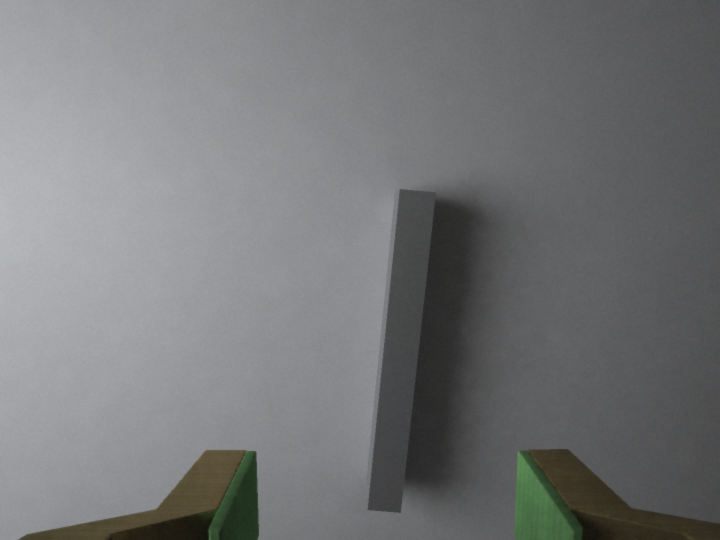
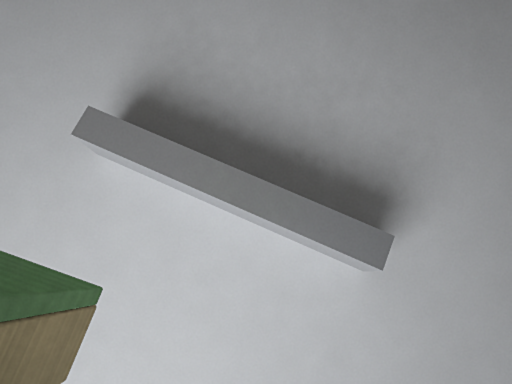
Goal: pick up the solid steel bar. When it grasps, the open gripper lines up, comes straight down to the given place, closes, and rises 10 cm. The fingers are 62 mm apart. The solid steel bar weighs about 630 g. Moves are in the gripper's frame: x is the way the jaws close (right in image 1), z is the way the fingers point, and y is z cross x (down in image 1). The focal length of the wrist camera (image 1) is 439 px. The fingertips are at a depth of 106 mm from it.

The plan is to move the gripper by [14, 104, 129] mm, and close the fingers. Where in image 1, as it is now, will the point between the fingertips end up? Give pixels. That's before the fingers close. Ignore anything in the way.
[396, 523]

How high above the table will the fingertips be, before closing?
11 mm

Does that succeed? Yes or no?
No

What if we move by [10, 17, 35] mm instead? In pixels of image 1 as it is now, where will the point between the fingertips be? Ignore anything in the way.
[409, 473]

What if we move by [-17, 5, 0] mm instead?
[315, 513]

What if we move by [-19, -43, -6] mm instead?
[299, 326]
